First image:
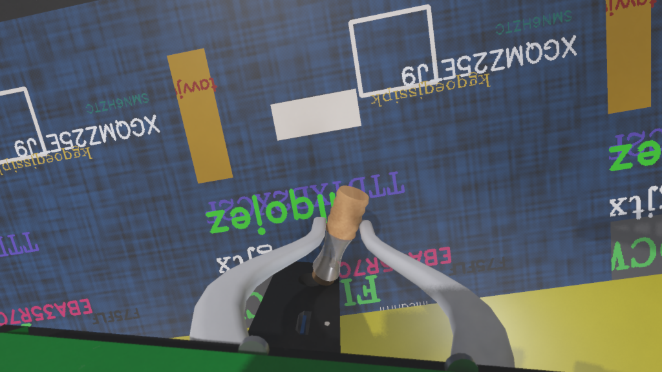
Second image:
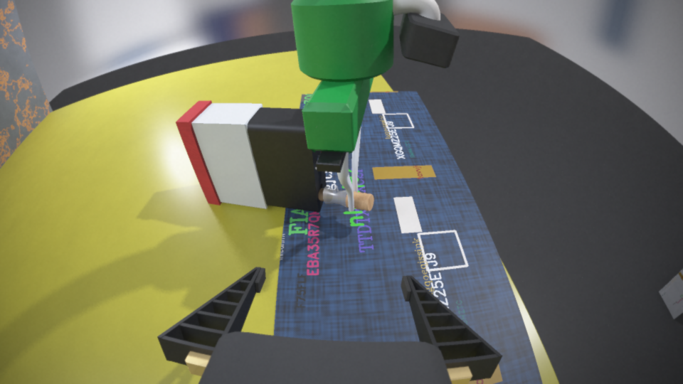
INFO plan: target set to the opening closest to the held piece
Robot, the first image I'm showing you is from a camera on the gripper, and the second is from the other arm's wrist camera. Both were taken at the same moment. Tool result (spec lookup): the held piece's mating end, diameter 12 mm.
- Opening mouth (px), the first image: (311, 279)
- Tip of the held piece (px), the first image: (322, 277)
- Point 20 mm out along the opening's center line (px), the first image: (313, 243)
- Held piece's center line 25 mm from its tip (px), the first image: (337, 238)
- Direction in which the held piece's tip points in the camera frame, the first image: [-0.29, 0.90, 0.34]
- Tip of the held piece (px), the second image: (321, 194)
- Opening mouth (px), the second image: (321, 190)
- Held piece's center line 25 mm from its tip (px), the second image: (344, 198)
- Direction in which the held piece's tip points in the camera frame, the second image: [-0.89, -0.14, 0.43]
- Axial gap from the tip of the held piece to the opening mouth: 0.0019 m
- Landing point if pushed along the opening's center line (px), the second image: (319, 194)
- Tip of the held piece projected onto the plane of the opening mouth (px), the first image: (322, 280)

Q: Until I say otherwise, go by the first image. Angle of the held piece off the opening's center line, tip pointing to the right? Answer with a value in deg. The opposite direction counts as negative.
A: -14

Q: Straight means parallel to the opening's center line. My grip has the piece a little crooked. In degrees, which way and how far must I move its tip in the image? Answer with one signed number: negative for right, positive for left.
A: -14°

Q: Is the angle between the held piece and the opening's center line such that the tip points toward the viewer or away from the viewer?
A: Away

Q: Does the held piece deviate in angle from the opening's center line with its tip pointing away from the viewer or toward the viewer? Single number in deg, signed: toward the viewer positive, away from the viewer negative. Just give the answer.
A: -11

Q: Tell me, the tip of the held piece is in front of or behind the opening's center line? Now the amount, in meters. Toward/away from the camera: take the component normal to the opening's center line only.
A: 0.0008 m in front

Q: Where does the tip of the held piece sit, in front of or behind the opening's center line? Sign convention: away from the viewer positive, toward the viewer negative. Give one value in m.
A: -0.0008

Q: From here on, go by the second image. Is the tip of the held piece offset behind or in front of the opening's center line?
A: In front

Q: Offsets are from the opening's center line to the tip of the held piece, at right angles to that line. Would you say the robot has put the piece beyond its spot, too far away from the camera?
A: No
